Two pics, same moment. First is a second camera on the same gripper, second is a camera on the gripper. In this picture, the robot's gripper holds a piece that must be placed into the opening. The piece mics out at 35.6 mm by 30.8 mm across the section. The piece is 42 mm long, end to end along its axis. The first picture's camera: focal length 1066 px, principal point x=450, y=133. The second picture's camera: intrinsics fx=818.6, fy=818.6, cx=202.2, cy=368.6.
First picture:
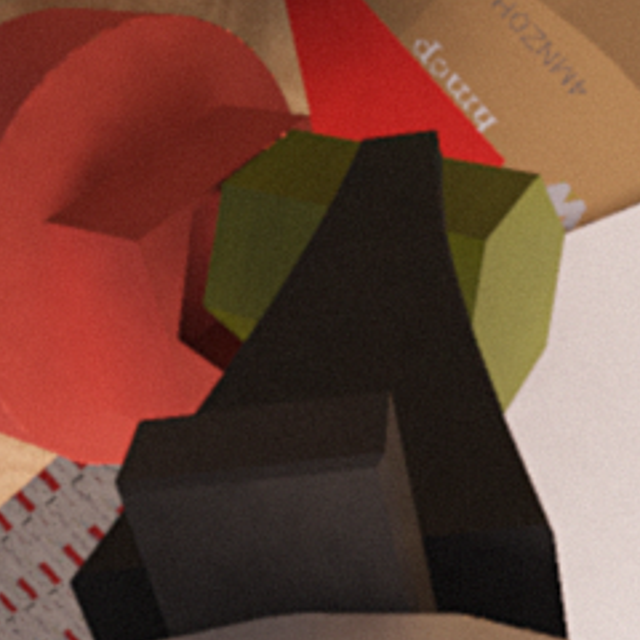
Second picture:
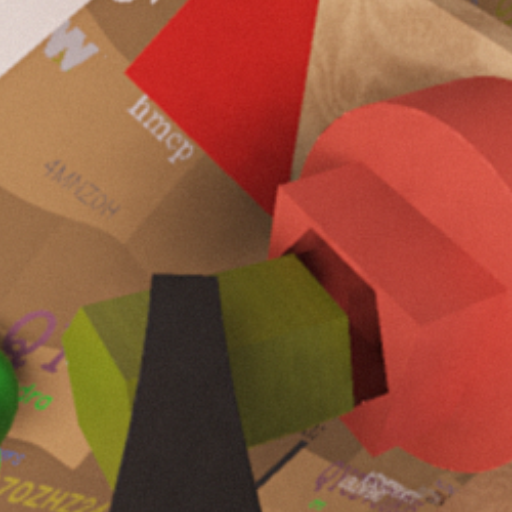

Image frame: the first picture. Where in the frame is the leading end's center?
x=274, y=240
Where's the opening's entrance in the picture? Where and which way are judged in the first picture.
x=257, y=270
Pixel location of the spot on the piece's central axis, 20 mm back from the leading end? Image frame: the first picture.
x=384, y=266
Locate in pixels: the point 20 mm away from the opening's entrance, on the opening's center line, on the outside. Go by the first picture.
x=360, y=292
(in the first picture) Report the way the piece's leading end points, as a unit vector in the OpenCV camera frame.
[-0.89, -0.15, 0.43]
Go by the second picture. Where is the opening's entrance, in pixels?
x=326, y=324
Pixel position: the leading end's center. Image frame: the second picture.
x=301, y=344
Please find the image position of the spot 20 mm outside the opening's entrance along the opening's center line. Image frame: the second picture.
x=235, y=360
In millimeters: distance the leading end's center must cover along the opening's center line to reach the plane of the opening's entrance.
3.8 mm
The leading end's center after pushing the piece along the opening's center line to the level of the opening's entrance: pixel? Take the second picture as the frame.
x=317, y=338
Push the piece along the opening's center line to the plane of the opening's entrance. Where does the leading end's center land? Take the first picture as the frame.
x=255, y=236
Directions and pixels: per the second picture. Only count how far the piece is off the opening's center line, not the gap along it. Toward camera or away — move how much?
5.2 mm toward the camera.
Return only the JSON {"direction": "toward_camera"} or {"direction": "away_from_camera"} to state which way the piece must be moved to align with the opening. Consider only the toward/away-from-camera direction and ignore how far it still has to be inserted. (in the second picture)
{"direction": "toward_camera"}
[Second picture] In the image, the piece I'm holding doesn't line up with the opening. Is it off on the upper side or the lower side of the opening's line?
lower
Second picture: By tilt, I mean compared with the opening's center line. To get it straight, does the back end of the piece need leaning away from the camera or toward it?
Away from the camera
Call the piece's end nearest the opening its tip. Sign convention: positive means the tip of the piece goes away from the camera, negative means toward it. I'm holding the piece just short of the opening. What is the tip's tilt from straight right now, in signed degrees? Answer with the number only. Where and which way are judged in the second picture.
2
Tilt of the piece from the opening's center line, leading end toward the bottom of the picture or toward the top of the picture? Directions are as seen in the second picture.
down
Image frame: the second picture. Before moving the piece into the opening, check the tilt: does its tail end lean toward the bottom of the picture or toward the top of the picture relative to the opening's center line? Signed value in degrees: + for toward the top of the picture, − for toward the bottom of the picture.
5
